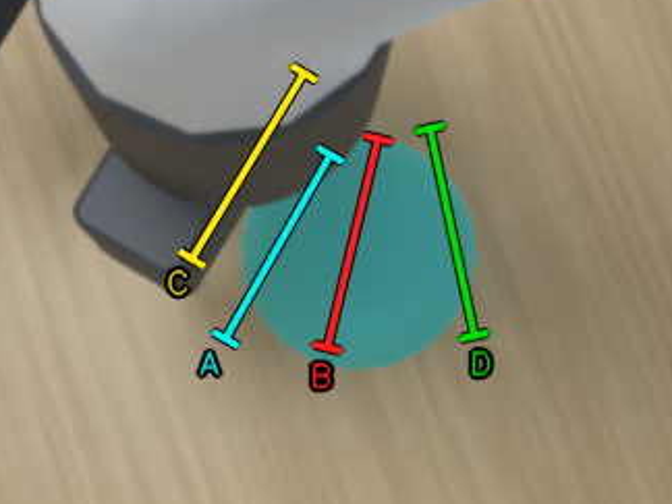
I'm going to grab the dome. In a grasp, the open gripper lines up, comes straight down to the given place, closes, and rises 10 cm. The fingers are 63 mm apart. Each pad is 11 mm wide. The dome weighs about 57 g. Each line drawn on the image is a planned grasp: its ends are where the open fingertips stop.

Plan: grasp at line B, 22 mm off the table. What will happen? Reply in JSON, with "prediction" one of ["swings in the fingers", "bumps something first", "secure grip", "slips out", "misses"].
{"prediction": "slips out"}
